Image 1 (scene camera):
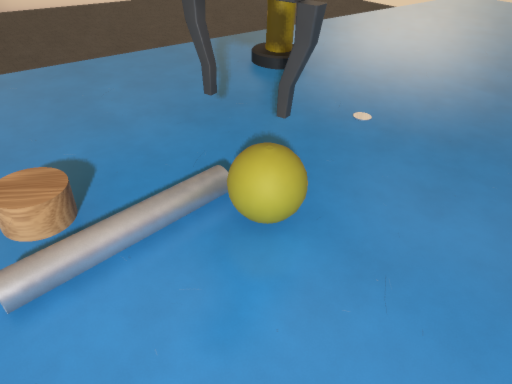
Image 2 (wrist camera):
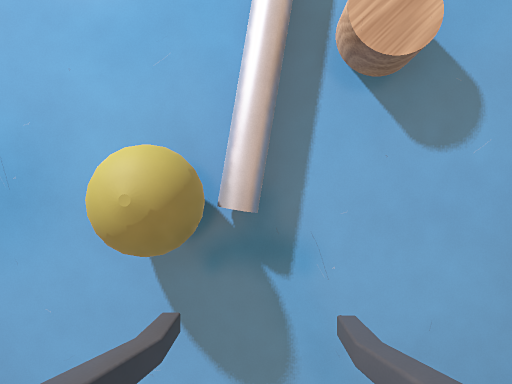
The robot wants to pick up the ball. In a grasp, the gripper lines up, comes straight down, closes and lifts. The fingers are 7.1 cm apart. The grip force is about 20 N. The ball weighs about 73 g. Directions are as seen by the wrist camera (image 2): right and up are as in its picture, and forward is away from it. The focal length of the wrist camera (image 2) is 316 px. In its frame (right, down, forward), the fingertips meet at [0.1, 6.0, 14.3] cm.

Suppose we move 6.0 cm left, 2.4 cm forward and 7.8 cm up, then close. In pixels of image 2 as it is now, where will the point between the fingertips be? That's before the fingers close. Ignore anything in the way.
[144, 157]

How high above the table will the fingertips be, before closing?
4.0 cm

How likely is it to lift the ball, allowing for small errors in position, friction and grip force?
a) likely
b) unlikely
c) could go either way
b

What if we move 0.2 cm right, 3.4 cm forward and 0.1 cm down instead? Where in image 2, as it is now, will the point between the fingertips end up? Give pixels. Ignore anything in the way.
[261, 300]

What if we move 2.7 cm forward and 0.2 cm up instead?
[258, 299]
